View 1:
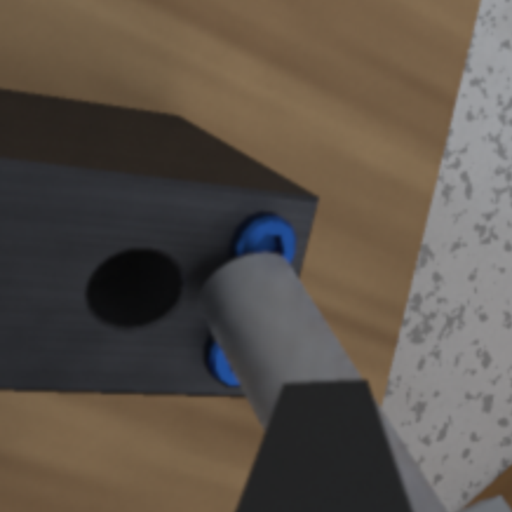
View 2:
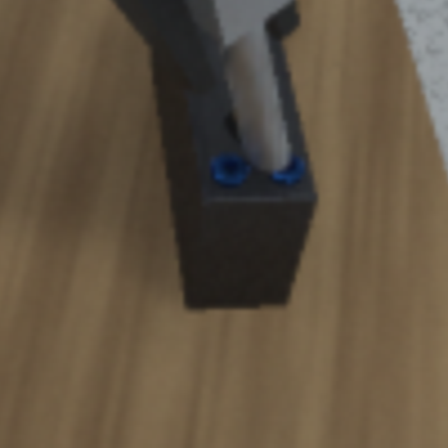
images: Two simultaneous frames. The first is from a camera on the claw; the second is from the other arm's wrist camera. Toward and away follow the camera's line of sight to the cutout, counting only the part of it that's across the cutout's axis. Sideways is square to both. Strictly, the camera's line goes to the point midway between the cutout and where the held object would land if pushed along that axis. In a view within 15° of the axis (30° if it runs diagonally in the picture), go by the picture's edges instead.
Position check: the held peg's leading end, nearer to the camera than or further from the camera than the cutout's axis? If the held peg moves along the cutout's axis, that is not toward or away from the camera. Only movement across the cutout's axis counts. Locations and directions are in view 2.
Nearer
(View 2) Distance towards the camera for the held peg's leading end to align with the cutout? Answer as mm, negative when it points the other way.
-7.9
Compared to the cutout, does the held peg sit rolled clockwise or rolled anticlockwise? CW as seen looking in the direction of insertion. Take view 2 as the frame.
Anticlockwise
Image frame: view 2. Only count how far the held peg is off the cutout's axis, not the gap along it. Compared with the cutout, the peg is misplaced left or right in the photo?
Right
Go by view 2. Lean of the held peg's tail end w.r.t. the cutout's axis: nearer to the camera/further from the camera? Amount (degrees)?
Nearer, 5°
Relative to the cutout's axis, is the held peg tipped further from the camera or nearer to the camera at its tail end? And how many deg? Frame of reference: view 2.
Nearer, 5°
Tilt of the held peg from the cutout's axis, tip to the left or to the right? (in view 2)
Right
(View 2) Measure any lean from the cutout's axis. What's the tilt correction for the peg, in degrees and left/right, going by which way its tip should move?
16° left
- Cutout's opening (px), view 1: (137, 289)
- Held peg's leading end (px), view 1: (244, 286)
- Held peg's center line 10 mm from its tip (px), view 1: (289, 362)
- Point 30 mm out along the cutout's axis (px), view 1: (315, 448)
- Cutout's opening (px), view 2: (246, 123)
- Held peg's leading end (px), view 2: (267, 153)
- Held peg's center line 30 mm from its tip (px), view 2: (237, 18)
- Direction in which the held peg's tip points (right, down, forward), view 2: [0.20, 0.50, 0.84]
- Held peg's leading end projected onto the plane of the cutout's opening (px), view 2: (265, 163)
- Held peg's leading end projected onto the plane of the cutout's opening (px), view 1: (231, 276)
